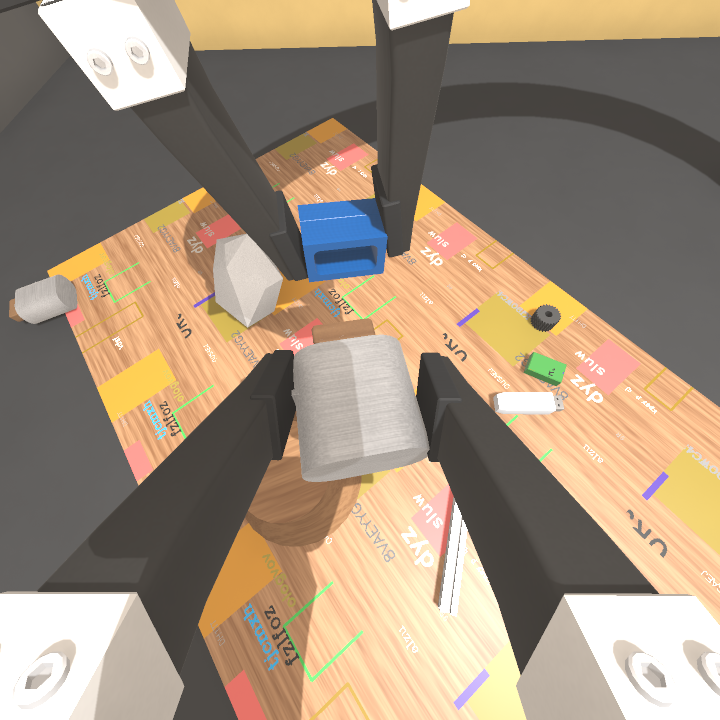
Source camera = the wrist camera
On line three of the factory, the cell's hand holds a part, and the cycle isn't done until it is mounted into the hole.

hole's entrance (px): [346, 260]
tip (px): [342, 329]
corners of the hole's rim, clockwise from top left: [313, 251], [378, 244], [376, 268], [316, 275]
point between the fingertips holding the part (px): [357, 379]
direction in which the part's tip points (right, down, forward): [-0.19, -0.84, 0.51]
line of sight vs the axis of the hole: 45°
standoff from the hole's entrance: 28.1 mm
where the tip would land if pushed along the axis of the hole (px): [331, 273]
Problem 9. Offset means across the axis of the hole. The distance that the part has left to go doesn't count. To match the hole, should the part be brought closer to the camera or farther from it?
Closer
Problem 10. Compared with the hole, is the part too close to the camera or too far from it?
Too far
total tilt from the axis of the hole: 1°
